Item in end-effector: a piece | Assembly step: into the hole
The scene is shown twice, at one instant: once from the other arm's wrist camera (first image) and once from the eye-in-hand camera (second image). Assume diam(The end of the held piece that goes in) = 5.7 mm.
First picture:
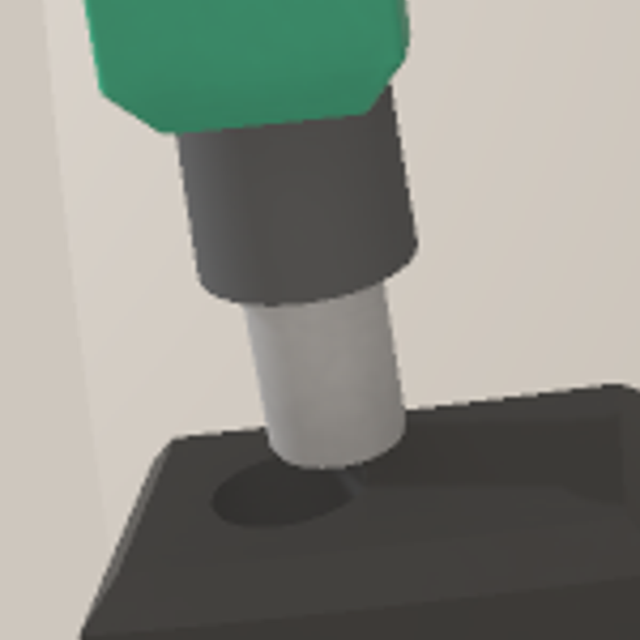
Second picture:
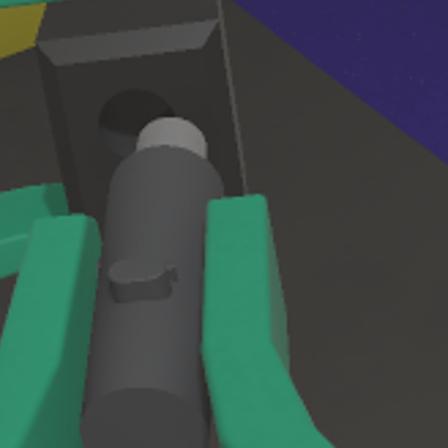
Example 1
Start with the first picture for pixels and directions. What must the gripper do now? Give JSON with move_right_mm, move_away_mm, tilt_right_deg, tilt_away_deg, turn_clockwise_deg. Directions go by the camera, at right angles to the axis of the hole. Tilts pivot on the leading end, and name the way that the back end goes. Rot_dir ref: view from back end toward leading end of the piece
{"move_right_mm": -2.5, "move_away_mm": -2.1, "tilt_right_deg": -1, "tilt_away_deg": 3, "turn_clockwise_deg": 0}

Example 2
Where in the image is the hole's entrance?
(289, 488)

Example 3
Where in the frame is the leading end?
(338, 435)

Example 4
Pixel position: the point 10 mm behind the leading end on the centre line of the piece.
(299, 209)

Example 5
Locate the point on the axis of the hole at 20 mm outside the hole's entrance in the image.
(188, 3)

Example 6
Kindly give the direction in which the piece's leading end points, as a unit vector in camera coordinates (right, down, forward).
[0.07, 0.94, 0.34]

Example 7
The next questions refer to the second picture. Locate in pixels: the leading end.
(171, 146)

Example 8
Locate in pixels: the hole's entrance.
(137, 124)

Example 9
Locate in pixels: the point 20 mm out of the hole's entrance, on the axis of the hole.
(128, 247)

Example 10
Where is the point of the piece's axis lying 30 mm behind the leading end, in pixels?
(149, 376)

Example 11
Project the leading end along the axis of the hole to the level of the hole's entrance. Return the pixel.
(171, 141)

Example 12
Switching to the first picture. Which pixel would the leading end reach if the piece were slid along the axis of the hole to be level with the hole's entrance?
(343, 454)

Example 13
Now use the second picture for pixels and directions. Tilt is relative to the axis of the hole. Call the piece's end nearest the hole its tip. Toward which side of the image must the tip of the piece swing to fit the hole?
Left

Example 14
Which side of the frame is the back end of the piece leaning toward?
Left
